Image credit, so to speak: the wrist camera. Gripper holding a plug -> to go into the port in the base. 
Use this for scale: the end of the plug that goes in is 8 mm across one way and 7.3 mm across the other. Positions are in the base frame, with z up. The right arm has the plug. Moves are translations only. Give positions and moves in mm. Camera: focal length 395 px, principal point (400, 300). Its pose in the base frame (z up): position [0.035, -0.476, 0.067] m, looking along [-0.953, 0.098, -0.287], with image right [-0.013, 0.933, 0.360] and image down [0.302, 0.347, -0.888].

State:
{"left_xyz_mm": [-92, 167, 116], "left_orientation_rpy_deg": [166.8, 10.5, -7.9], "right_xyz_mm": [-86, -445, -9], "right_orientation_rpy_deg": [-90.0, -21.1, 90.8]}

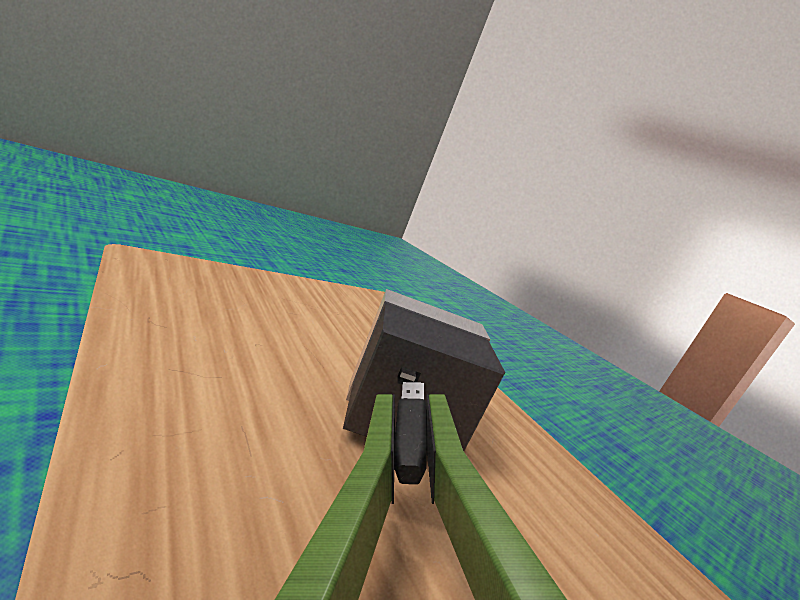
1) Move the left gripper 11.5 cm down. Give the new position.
[-92, 167, 1]
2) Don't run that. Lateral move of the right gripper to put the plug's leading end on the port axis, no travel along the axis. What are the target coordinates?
[-86, -446, -11]
